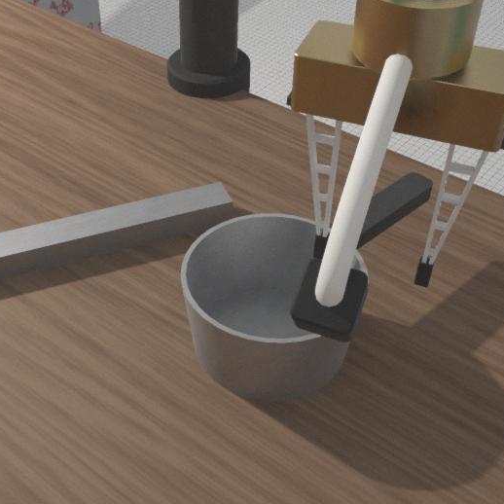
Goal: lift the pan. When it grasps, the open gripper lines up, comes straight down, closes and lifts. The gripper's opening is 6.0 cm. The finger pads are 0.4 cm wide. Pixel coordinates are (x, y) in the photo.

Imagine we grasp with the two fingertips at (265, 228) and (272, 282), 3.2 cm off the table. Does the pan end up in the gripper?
Yes.
